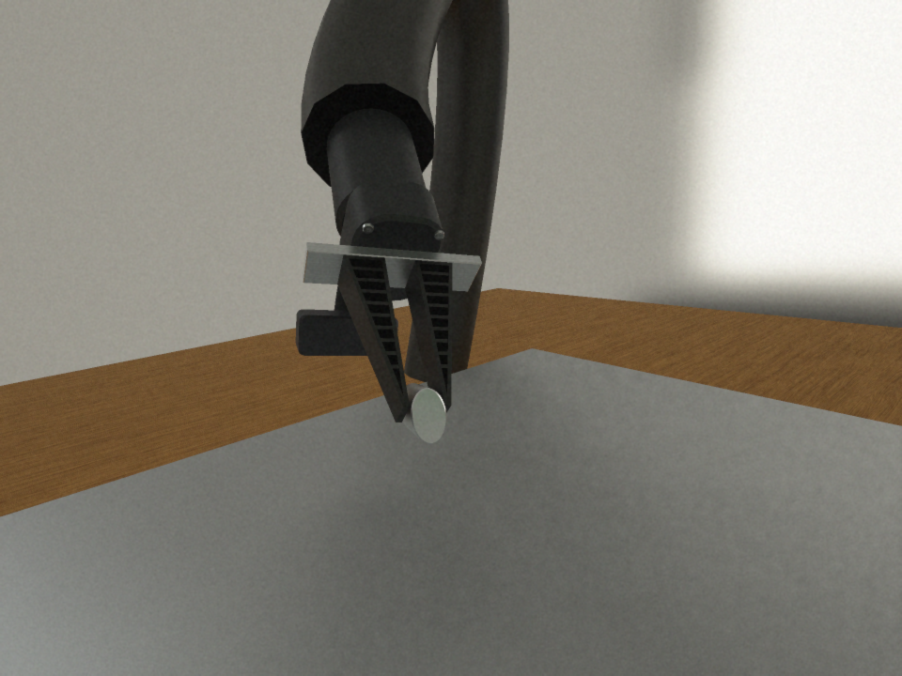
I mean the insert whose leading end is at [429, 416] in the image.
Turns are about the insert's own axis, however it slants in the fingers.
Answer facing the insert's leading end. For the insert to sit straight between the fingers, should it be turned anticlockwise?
no
